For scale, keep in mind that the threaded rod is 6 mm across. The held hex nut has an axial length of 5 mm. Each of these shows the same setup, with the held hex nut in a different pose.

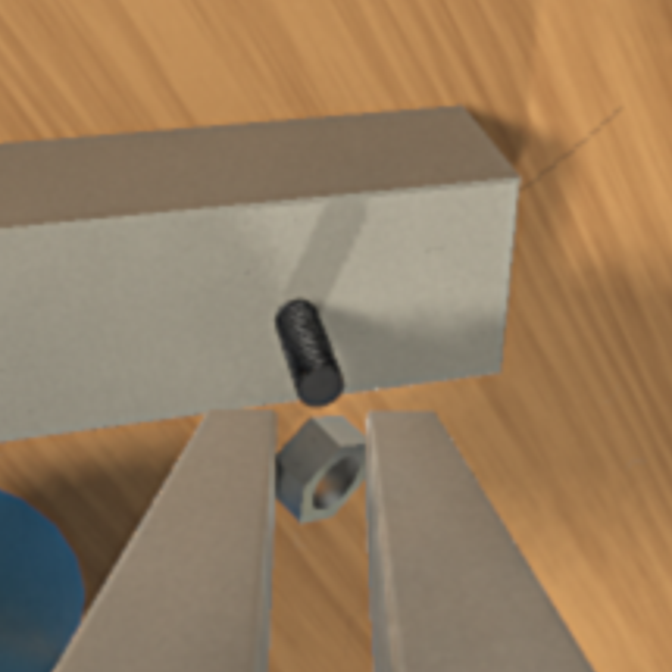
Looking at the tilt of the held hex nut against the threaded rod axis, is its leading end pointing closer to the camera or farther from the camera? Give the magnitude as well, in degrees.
closer, 17°
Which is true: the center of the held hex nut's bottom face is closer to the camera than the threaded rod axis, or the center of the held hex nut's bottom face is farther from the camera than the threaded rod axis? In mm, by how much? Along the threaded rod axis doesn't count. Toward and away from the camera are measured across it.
closer, 1.0 mm

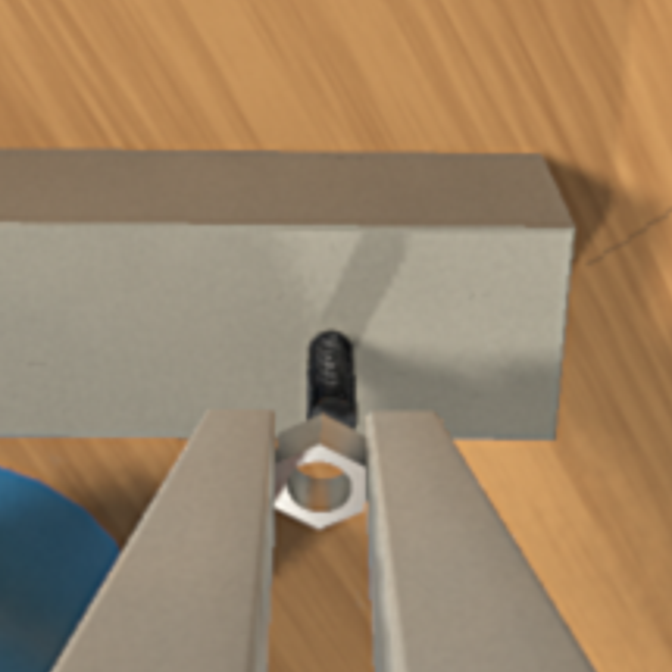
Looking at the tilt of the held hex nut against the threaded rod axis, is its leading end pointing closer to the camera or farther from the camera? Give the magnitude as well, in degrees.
closer, 3°
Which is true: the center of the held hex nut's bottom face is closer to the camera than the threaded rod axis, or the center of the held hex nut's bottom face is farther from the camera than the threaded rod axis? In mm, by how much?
0.0 mm

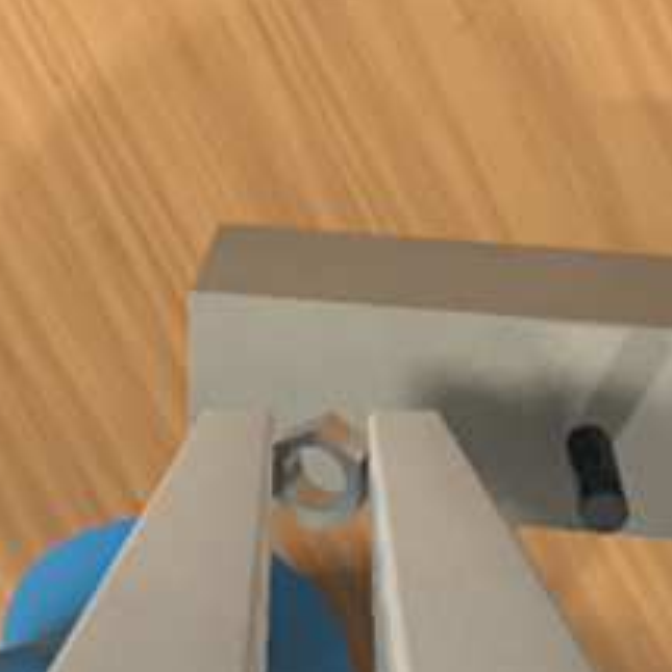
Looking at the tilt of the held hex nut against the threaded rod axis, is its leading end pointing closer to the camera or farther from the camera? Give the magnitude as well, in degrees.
farther, 12°
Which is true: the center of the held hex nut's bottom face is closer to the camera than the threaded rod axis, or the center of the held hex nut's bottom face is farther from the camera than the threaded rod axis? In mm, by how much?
closer, 15.8 mm

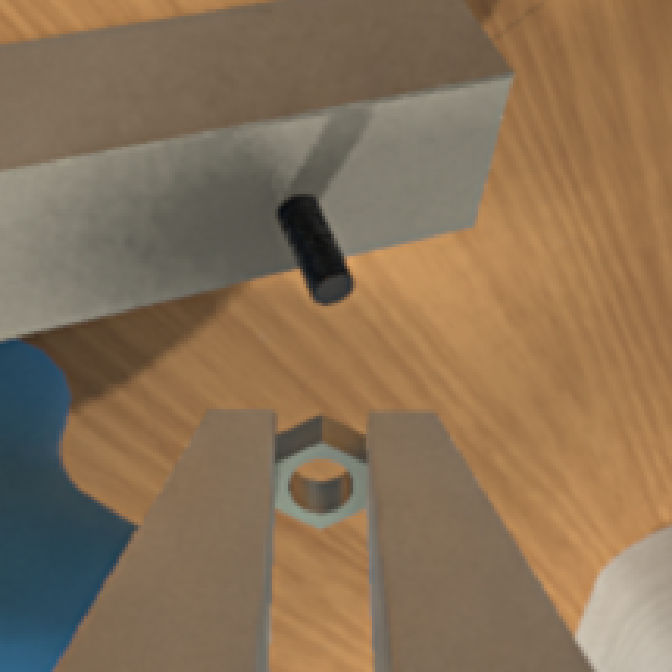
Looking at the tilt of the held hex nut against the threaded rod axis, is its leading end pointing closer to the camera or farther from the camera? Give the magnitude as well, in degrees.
farther, 28°
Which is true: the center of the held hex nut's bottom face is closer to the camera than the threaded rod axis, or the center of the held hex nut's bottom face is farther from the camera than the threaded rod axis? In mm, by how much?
closer, 3.4 mm

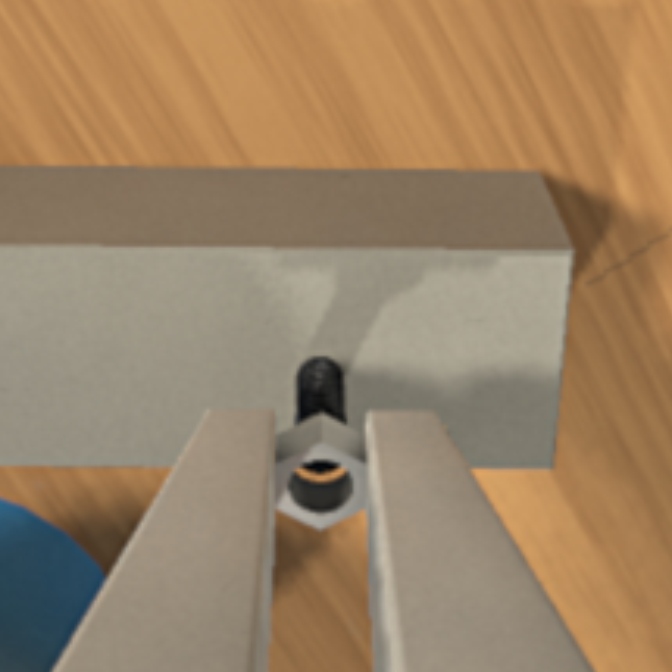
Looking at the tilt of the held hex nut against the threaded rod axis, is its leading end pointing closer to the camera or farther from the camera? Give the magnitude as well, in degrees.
0°
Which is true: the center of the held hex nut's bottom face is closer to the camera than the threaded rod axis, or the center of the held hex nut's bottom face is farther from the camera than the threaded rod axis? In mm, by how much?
0.0 mm

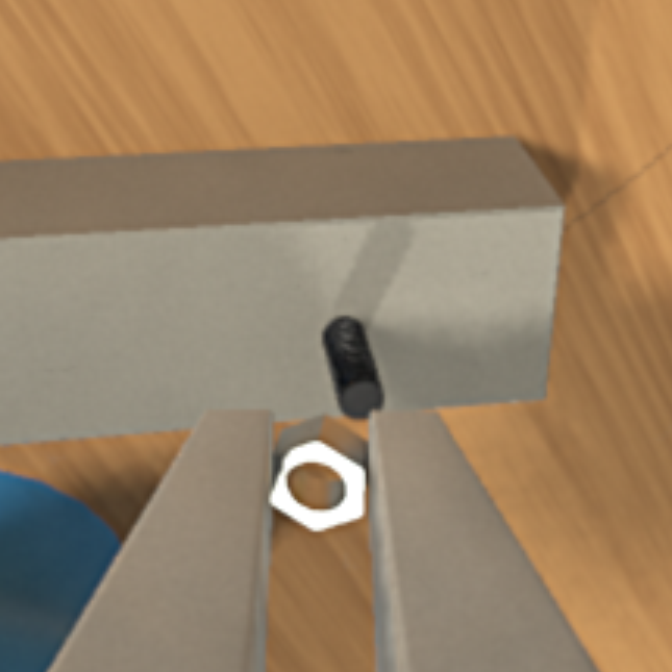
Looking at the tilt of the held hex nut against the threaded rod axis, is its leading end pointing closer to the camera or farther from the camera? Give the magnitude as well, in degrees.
farther, 5°
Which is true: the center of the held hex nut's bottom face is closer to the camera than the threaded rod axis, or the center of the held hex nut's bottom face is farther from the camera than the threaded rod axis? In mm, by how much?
closer, 5.3 mm

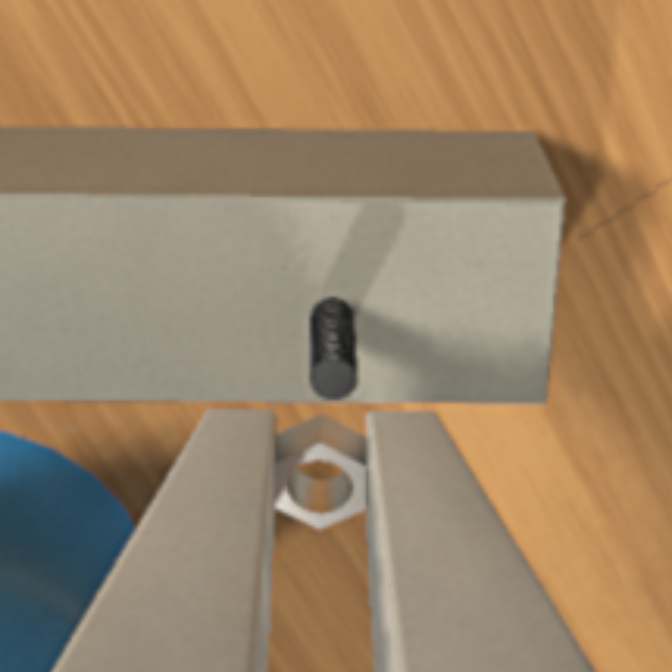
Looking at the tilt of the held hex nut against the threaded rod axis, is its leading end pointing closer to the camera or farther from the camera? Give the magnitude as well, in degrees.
closer, 1°
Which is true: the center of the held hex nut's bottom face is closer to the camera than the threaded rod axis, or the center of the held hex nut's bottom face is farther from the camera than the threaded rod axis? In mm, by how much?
farther, 0.2 mm

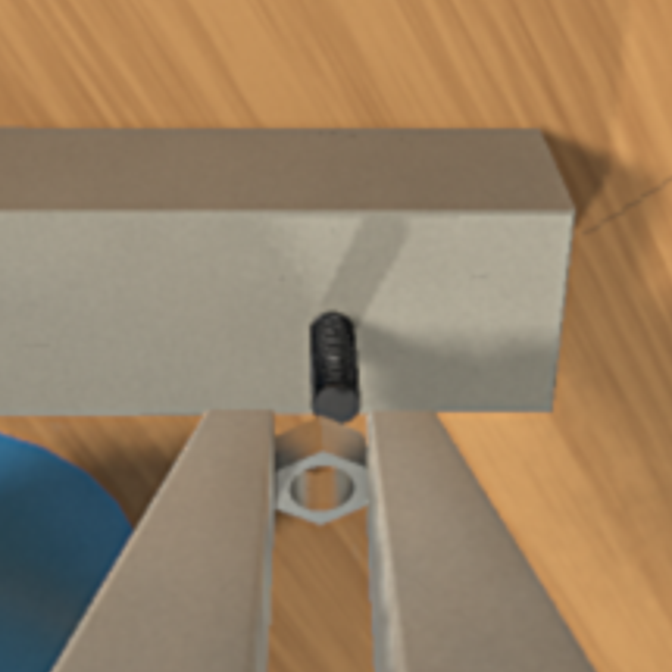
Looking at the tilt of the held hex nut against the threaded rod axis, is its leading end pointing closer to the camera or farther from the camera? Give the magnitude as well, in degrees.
closer, 6°
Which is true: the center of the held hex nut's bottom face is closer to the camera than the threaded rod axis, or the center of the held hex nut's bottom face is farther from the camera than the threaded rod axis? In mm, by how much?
closer, 0.2 mm
